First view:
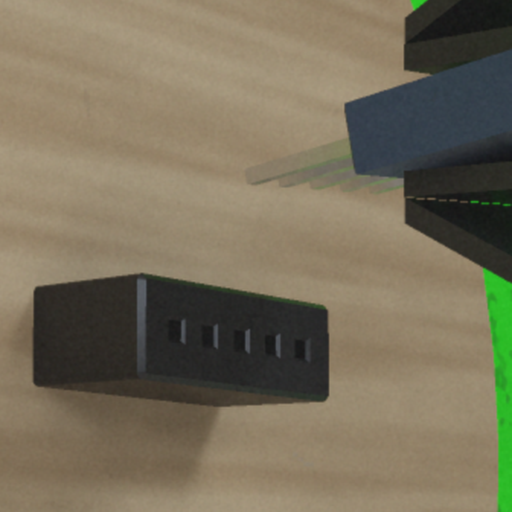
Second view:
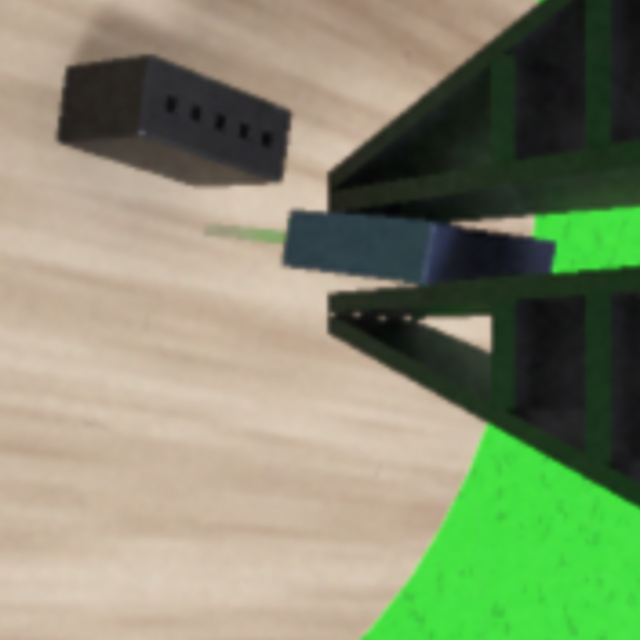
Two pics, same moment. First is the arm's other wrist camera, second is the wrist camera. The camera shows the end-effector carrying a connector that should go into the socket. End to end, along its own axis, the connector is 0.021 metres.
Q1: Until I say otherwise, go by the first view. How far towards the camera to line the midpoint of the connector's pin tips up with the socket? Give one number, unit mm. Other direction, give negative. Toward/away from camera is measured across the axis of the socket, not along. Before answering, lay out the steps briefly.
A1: The first view: leading end at (313, 182), socket at (241, 339)
The second view: leading end at (259, 235), socket at (222, 121)
Let g be the gap along the axis, d the offset away from the first view's camera, and s the offset downward in the first view
s ≈ -10.2 mm
In the first view it looks 5.7 mm out along the axis: 0.8 g + 0.6 d + 0.03 s = 5.7
In the second view it looks 2.7 mm out along the axis: 0.8 g - 0.6 d + 0.05 s = 2.7
Solving: g = 5.8 mm, d = 2.3 mm
So: 2.3

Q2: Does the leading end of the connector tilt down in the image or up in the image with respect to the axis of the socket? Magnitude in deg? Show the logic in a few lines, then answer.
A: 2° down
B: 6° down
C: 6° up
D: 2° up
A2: Leading end at (313, 182)
10 mm back along its center line: (445, 144)
If it were straight, that would be at (447, 160)
The difference has a component of 16.4 px up in the image
At about 15.65 px/mm, that's 16.4 / 15.65 = 1.0 mm
Its back end leans asin(1.0 / 10) = 6° that way, so its leading end points down in the image
So: B

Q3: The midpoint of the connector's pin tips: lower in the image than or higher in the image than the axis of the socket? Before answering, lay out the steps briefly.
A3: Leading end at (313, 182), socket at (241, 339)
Gap along the axis ≈ 5.8 mm
Pushed straight in, it lands at (244, 193)
Its miss has a component of 145.3 px up in the image
Scale that way ≈ 14.22 px/mm
Offset = 145.3 / 14.22 = 10.2 mm
So: Higher

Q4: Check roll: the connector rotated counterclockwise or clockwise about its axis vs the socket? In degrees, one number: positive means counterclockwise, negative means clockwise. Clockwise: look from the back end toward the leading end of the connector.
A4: 6
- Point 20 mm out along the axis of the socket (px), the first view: (510, 317)
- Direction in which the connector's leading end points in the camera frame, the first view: [-0.62, 0.19, 0.77]
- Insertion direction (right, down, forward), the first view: [-0.62, 0.08, 0.78]
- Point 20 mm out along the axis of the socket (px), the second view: (432, 102)
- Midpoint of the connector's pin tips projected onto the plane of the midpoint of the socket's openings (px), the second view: (205, 236)

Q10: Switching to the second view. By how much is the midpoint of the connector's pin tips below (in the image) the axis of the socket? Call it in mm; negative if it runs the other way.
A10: 10.1

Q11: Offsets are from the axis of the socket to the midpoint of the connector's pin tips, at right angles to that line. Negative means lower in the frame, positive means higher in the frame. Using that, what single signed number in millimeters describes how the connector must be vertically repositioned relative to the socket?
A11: +10.1 mm
